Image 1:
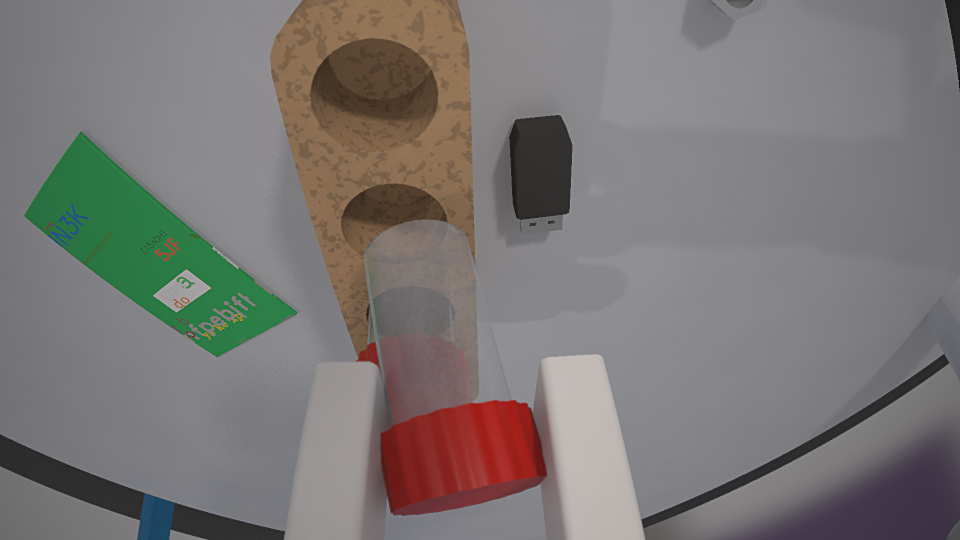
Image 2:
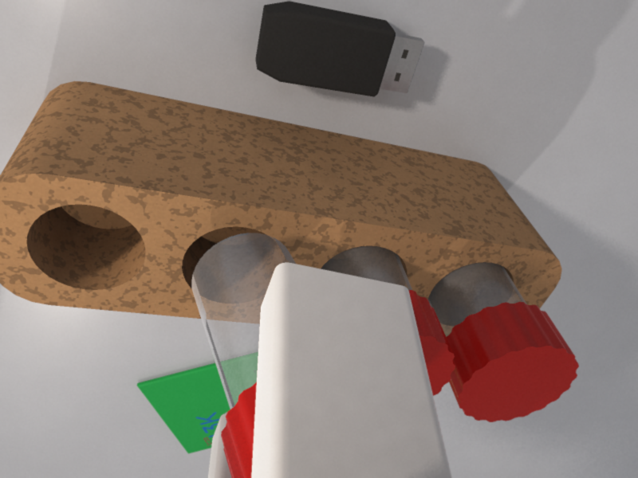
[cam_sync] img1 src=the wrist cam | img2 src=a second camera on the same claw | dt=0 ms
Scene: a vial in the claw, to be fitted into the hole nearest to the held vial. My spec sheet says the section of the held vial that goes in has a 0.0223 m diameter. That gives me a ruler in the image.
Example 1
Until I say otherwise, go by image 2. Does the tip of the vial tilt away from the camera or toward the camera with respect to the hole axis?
away

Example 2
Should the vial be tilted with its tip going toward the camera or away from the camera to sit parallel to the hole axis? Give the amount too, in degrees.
toward, 5°

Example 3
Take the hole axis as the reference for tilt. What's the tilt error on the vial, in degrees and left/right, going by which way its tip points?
13° left

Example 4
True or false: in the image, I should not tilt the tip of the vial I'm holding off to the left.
True

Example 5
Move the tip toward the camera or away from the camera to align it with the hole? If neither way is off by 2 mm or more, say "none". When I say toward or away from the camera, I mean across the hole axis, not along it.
away

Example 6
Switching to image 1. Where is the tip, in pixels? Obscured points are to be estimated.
(415, 249)

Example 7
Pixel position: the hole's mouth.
(394, 226)

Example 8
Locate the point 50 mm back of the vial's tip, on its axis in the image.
(468, 486)

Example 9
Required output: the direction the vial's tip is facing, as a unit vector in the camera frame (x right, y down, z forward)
[-0.23, -0.83, 0.51]

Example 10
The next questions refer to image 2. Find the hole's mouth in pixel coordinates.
(234, 267)

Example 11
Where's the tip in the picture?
(242, 274)

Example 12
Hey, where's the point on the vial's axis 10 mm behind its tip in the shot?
(255, 302)

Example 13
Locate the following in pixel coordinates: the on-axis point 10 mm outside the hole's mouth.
(235, 297)

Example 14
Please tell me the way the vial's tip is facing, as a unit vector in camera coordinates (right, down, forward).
[-0.37, -0.53, 0.76]

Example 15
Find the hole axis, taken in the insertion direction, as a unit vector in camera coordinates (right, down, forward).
[-0.15, -0.62, 0.77]

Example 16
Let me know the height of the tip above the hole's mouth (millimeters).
7 mm

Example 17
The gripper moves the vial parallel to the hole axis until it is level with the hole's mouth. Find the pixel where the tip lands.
(241, 252)

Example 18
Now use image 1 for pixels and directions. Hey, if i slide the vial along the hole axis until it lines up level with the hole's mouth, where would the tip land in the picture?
(415, 226)

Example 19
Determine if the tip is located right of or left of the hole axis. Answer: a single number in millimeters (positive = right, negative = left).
5

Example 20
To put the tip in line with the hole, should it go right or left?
left
